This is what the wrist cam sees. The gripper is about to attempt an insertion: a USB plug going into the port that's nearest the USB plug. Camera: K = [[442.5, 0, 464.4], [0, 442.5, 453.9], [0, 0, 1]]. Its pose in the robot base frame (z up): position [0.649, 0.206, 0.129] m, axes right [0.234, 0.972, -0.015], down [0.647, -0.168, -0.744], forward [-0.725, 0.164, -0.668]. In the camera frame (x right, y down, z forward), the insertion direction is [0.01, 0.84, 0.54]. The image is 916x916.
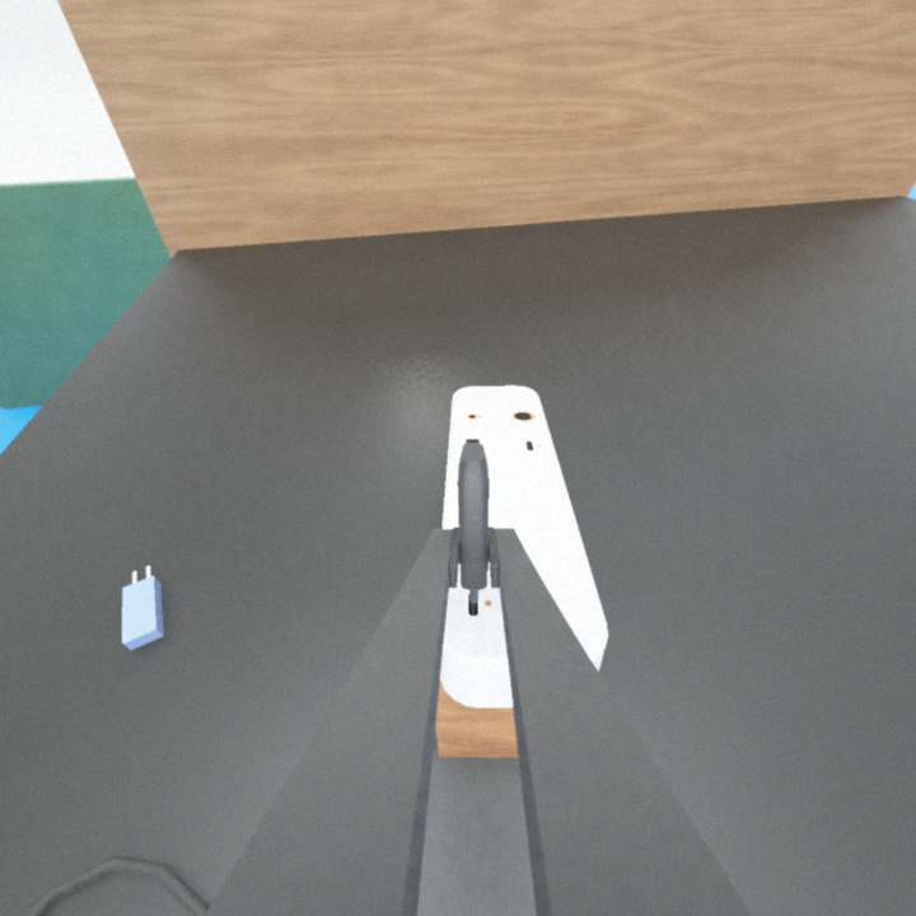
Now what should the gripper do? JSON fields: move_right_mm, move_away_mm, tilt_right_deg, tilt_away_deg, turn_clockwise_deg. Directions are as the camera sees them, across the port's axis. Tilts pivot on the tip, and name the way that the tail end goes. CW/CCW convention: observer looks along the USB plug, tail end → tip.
{"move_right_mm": -0.3, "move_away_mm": 0.0, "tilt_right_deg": 0, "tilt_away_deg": 0, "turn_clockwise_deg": 0}

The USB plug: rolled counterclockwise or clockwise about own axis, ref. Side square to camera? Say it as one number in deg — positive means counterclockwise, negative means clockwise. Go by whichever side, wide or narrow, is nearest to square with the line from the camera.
0

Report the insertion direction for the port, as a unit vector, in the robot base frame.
[0.16, -0.04, -0.99]

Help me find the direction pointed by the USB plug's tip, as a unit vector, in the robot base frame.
[0.15, -0.04, -0.99]
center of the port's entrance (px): (473, 603)
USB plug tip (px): (474, 591)
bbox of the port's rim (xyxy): [467, 591, 478, 616]
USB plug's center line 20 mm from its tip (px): (473, 540)
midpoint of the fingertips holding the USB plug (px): (473, 536)
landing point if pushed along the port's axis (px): (474, 603)
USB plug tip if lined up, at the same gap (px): (473, 591)
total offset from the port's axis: 0.3 mm
